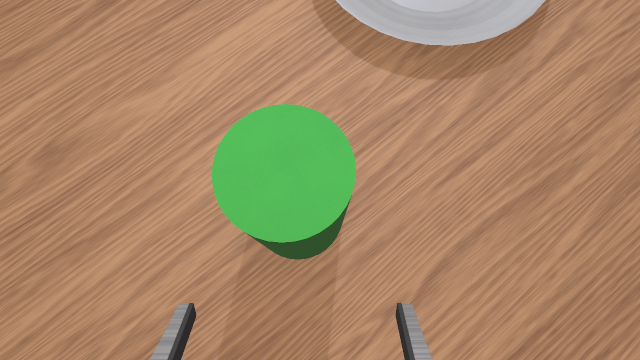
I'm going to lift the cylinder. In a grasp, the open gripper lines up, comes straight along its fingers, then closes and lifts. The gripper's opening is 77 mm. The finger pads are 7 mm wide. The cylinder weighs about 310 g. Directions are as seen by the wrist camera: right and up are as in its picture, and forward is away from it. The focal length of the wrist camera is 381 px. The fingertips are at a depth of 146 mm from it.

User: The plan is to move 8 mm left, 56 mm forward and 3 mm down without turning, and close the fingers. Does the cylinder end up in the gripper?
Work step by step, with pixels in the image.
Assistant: Open fingertips: (214, 278) and (360, 277)
Their height above the table: 61 mm
Way in: clear.
Between the pads: nothing. They close 16 mm to the side of it.
Answer: No.

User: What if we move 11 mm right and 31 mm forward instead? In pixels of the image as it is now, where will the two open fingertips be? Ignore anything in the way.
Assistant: (240, 286) and (406, 286)

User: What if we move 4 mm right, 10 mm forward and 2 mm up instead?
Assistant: (213, 296) and (401, 296)
